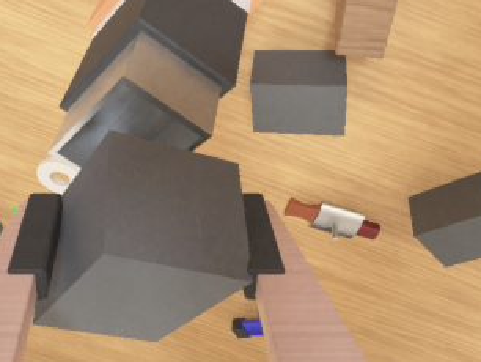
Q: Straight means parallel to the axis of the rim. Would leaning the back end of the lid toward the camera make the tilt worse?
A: No
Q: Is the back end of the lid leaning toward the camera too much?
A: No
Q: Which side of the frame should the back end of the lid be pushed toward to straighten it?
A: Left
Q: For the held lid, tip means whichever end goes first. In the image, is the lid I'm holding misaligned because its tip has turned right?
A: No
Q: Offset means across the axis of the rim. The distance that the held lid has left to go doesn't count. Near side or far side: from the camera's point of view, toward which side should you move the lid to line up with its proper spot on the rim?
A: Near side
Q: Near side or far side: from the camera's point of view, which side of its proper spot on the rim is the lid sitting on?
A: Far side
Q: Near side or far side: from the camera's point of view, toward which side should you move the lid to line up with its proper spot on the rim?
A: Near side
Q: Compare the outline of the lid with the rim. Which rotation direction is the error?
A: Counterclockwise
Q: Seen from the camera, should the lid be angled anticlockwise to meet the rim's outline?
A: No
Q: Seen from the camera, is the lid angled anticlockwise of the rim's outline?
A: Yes
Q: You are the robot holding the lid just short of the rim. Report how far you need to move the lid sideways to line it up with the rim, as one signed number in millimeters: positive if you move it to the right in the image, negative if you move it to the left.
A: -6.0 mm
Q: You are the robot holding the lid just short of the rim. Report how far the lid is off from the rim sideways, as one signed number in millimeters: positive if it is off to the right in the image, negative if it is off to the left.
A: +6.0 mm
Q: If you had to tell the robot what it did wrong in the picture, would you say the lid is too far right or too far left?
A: I'd say it's too far right.
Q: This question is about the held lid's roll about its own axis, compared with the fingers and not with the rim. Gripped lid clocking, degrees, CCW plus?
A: -25°
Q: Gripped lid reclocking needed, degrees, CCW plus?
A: +25°
